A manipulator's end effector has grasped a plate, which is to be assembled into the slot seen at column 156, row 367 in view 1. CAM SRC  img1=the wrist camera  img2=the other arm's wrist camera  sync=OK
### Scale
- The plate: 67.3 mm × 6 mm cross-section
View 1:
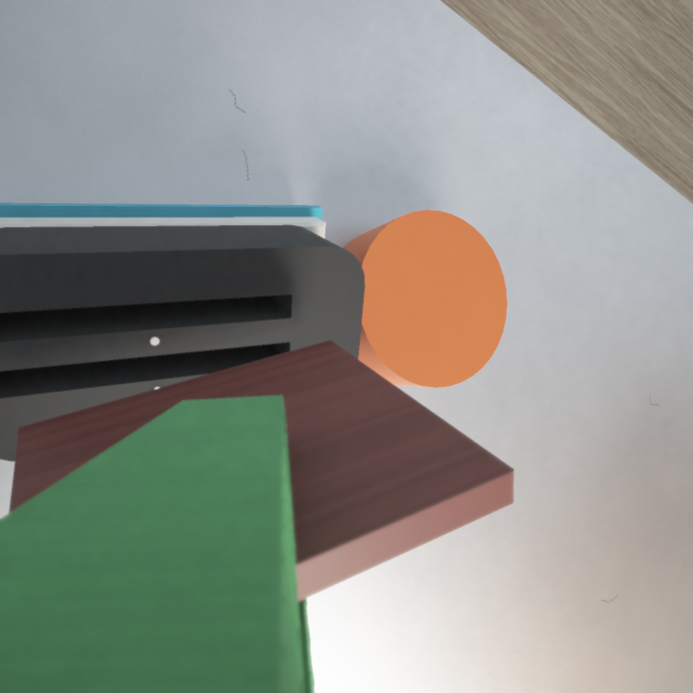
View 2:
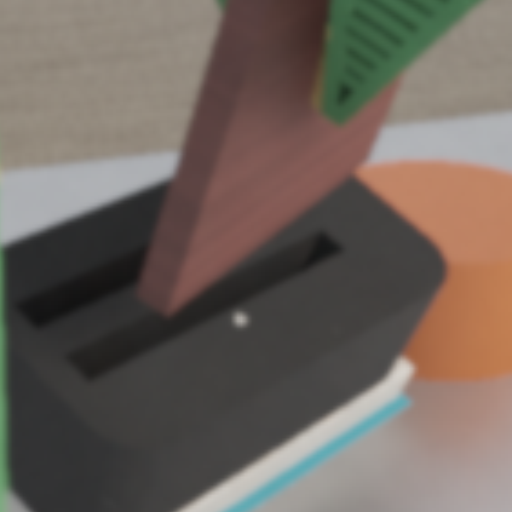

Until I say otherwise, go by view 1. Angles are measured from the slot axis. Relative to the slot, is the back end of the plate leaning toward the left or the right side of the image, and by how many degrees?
Toward the right side, 2 degrees
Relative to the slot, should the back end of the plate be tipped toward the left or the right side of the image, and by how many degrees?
Toward the left side, 2 degrees
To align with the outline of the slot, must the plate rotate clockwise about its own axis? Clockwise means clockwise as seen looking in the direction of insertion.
Yes
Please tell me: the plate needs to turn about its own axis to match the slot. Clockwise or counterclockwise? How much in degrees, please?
Clockwise, 10 degrees
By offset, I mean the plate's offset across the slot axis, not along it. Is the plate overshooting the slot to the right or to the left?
right
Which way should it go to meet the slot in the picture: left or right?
Left
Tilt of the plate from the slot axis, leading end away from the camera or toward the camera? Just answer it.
Away
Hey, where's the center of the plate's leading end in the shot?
[193, 391]
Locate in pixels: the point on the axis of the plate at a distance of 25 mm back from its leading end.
[221, 441]
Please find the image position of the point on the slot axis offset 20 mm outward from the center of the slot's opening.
[170, 406]
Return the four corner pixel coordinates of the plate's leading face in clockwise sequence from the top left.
[19, 426], [330, 339], [332, 362], [28, 452]
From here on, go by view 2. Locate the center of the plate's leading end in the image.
[263, 222]
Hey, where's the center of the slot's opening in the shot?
[216, 298]
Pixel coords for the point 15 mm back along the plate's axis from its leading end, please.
[289, 151]
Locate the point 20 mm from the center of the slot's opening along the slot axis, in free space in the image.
[253, 215]
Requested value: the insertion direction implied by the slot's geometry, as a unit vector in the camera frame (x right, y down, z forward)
[-0.29, 0.69, 0.66]
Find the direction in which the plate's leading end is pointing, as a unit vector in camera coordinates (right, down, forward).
[-0.25, 0.73, 0.63]
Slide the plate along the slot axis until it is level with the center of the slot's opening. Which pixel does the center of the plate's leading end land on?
[234, 286]
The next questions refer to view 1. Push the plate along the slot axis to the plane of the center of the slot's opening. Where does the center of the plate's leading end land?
[179, 363]
